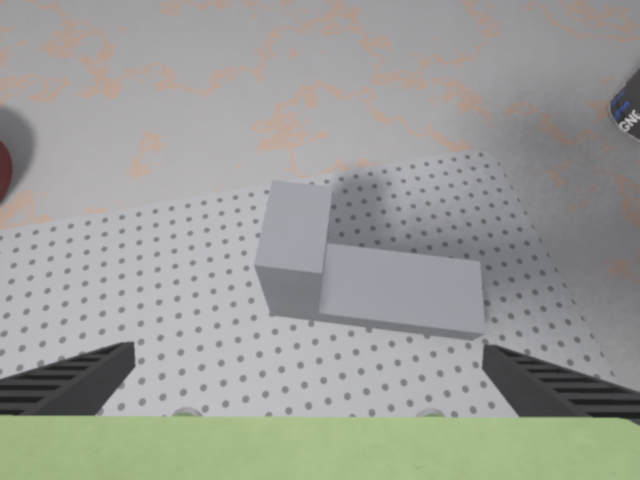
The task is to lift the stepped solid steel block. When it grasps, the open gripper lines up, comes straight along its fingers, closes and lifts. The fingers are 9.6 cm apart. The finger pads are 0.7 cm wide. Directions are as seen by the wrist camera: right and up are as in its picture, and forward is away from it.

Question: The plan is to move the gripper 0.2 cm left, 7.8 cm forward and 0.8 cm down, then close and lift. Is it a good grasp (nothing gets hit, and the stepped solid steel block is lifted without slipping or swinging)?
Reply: No.

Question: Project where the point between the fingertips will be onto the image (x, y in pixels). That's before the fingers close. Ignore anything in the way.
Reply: (309, 323)

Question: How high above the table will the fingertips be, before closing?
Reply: 1.4 cm
